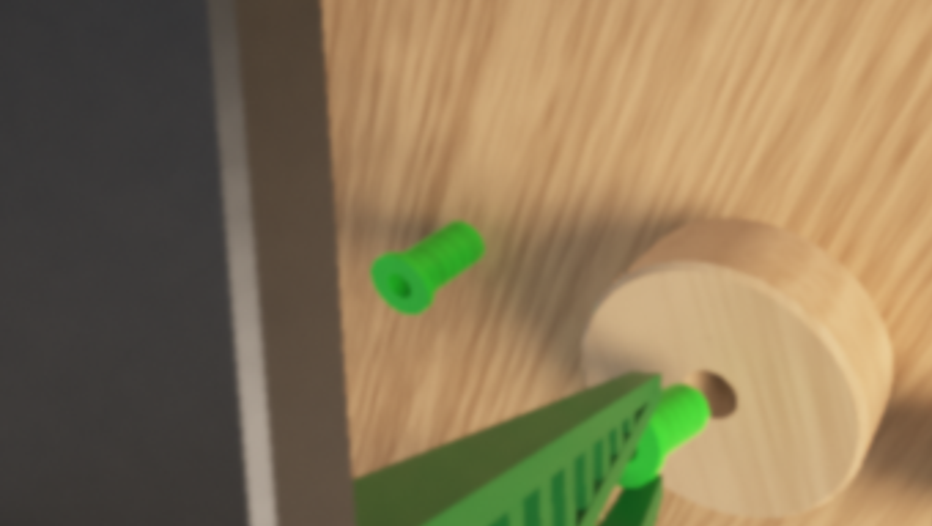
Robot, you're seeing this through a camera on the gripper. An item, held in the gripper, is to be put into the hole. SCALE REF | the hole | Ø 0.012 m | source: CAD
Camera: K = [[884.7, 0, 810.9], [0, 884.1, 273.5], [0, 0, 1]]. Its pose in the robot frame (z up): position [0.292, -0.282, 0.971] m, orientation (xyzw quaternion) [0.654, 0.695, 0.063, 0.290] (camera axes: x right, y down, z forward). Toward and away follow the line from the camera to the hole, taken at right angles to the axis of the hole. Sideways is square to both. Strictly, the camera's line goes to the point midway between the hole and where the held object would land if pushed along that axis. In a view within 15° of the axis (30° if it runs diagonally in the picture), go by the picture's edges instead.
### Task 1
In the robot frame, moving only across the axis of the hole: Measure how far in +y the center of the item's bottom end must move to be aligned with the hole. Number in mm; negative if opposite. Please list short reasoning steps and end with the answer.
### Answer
Move right ≈ 2.6 mm, along [0.54, 0.84, 0.00]
Move away from the camera ≈ -0.3 mm, along [0.84, -0.54, 0.00]
y: 2.6 × 0.84 + -0.3 × -0.54 = 2.3 mm
Answer: +2.3

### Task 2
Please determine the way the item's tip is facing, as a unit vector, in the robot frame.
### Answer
[0.34, 0.02, -0.94]

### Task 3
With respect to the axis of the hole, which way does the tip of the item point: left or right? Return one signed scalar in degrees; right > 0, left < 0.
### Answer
+12

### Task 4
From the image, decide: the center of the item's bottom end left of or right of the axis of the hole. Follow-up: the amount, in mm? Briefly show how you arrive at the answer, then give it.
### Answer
Tip at [682, 410], hole at [710, 395]
Gap along the axis ≈ 7.3 mm
Pushed straight in, it lands at [698, 388]
Its miss has a component of 13.1 px left
Scale that way ≈ 5.02 px/mm
Offset = 13.1 / 5.02 = 2.6 mm
Answer: 2.6 mm left

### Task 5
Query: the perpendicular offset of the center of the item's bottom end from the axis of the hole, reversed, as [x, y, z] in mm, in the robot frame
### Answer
[1.1, 2.4, 0.0]

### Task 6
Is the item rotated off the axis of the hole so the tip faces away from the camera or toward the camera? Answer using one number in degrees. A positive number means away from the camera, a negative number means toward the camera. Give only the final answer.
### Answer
+16

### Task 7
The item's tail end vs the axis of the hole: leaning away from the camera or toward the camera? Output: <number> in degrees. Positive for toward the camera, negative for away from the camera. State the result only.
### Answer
+16
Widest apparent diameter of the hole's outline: 60 px
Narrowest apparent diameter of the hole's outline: 43 px
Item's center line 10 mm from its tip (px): [656, 425]
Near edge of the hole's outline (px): [723, 377]
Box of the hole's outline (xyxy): [683, 370, 737, 419]
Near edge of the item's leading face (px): [698, 391]
